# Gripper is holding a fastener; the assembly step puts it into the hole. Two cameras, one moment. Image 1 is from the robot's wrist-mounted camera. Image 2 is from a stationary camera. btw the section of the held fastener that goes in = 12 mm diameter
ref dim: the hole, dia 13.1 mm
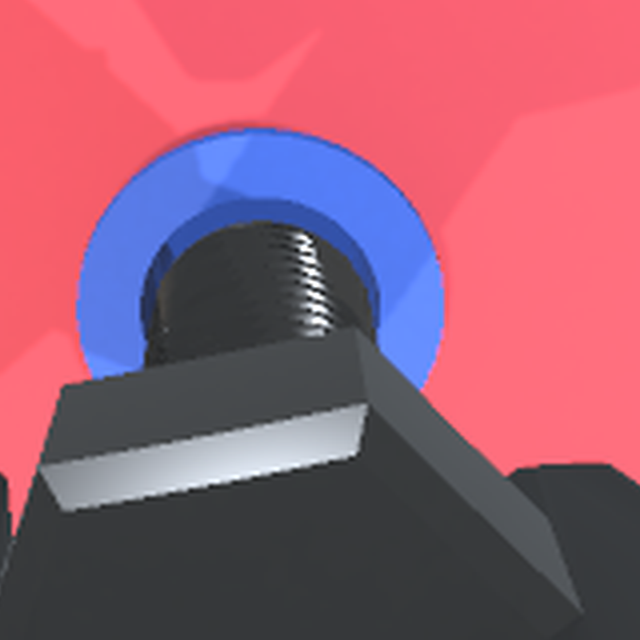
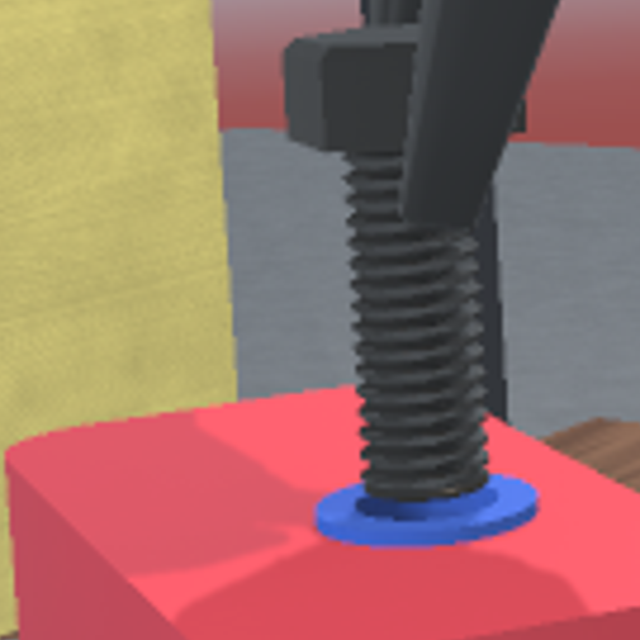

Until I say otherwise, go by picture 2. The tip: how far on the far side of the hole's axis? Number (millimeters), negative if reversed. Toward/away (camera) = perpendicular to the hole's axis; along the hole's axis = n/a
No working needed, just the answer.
0
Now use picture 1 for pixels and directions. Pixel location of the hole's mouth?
x=260, y=311
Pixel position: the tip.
x=261, y=320
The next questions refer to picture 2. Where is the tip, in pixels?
x=426, y=485
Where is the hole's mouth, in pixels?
x=426, y=500
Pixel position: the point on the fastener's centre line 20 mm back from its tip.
x=413, y=266
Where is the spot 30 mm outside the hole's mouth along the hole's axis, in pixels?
x=405, y=170
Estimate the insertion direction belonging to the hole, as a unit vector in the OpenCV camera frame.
[0.06, 0.99, 0.10]
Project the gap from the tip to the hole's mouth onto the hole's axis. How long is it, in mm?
1 mm
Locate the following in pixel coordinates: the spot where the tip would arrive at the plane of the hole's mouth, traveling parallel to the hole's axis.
x=427, y=500
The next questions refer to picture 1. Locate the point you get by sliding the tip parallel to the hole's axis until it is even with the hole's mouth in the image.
x=261, y=313
